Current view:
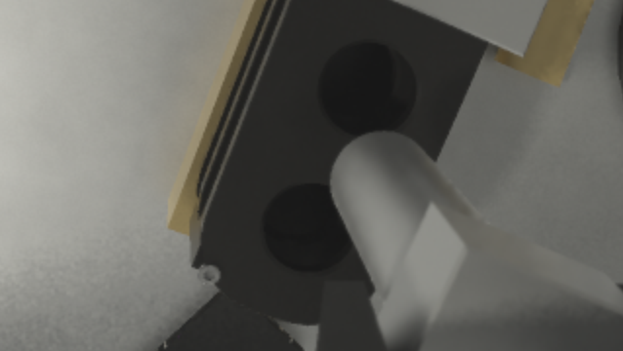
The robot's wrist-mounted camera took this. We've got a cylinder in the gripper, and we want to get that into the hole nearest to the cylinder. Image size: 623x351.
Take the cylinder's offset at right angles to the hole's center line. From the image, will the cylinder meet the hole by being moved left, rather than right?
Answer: No
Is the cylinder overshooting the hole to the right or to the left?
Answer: left
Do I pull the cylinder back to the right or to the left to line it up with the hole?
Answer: right
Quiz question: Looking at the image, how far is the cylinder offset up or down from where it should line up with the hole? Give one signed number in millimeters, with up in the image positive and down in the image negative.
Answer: -10.9 mm
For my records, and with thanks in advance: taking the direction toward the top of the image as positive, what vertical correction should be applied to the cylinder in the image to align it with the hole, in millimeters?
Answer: +10.9 mm
